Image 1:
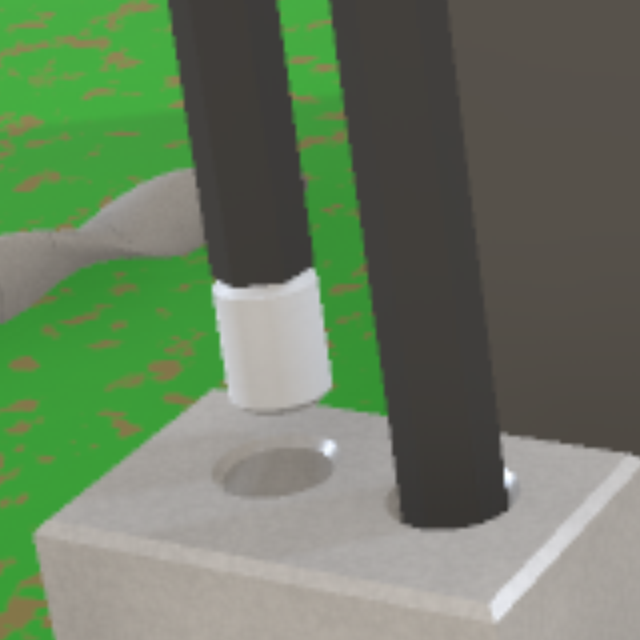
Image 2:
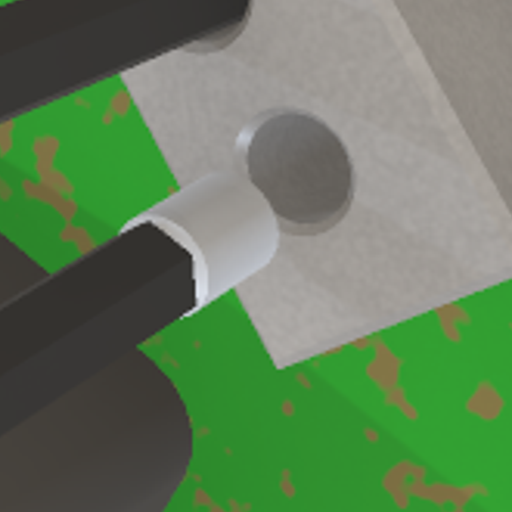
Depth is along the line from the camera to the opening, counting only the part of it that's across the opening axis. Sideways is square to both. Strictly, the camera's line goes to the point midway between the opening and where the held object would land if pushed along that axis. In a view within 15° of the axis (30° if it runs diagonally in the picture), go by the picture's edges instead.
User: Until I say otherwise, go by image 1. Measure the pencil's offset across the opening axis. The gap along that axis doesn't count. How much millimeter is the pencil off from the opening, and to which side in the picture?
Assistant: 1 mm to the right
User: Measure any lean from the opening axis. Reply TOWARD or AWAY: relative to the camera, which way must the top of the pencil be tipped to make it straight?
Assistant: TOWARD
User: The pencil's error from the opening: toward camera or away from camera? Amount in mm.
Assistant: Away from camera, 4 mm.
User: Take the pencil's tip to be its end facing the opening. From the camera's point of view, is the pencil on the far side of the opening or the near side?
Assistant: The far side
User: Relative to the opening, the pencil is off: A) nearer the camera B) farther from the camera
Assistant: B
